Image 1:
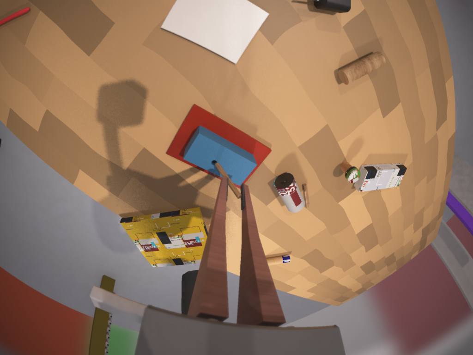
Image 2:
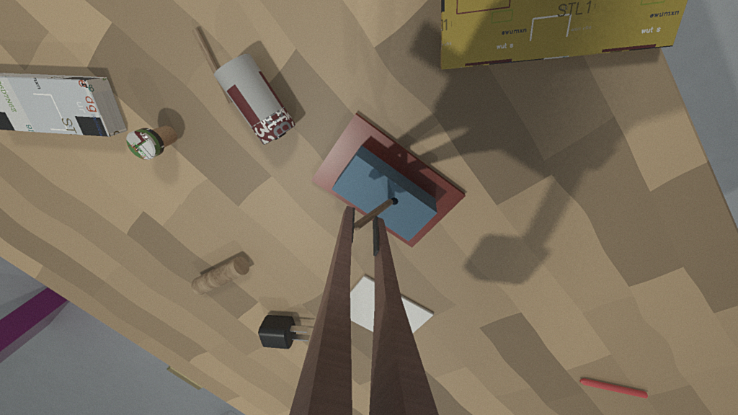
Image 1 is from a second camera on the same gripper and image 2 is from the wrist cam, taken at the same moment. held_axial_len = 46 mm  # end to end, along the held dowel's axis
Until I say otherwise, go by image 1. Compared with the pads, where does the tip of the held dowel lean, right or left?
Left
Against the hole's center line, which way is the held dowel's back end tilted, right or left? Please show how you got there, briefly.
Tip at (217, 164)
30 mm back along its center line: (230, 184)
If it were straight, that would be at (219, 182)
The difference has a component of 11.8 px right
At about 1.15 px/mm, that's 11.8 / 1.15 = 10.3 mm
Its back end leans asin(10.3 / 30) = 20° that way, so its tip points left
Final answer: Right
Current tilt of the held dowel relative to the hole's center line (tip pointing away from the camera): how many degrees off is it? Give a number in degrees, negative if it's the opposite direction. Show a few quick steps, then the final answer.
Tip at (217, 164)
30 mm back along its center line: (230, 184)
If it were straight, that would be at (219, 182)
The difference has a component of 4.0 px farther from the camera
At about 0.92 px/mm, that's 4.0 / 0.92 = 4.3 mm
Its back end leans asin(4.3 / 30) = 8° that way, so its tip points closer to the camera
Final answer: -8
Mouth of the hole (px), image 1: (214, 162)
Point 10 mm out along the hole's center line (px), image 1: (214, 168)
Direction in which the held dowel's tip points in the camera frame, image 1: [-0.47, -0.62, 0.62]
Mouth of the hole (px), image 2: (394, 201)
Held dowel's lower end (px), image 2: (389, 202)
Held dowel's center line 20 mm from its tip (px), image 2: (376, 211)
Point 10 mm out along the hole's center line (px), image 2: (393, 208)
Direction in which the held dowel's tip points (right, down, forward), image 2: [0.46, -0.31, 0.83]
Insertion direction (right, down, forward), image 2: [0.13, -0.49, 0.86]
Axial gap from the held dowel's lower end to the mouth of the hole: 2.5 mm
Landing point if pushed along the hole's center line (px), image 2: (390, 200)
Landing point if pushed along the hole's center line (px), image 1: (216, 162)
